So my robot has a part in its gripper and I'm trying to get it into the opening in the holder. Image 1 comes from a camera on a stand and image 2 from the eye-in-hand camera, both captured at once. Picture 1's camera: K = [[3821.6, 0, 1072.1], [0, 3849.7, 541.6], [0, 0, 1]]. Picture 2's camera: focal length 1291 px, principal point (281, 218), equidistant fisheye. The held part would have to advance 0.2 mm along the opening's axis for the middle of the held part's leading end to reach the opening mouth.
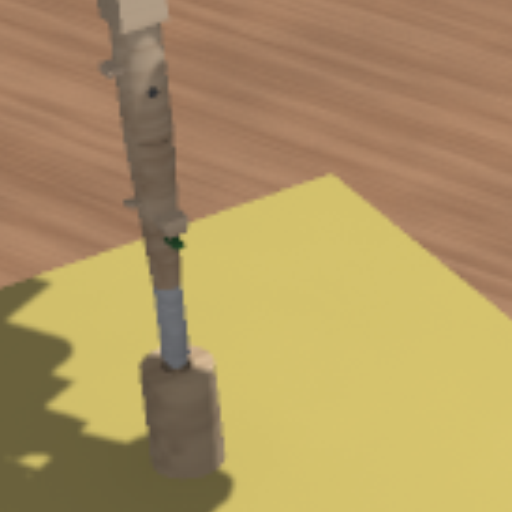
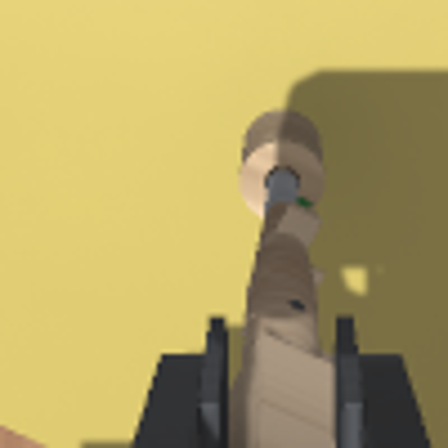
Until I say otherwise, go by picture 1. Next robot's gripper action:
It's lined up and straight, so slide it straight in.
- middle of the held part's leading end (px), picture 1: (177, 364)
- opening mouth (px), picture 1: (176, 364)
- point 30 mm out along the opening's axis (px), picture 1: (156, 200)
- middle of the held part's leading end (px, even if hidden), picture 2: (282, 182)
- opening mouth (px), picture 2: (282, 182)
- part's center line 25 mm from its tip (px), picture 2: (282, 245)
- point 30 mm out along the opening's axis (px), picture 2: (282, 260)
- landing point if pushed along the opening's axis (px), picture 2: (282, 182)
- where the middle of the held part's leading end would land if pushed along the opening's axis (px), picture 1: (177, 364)
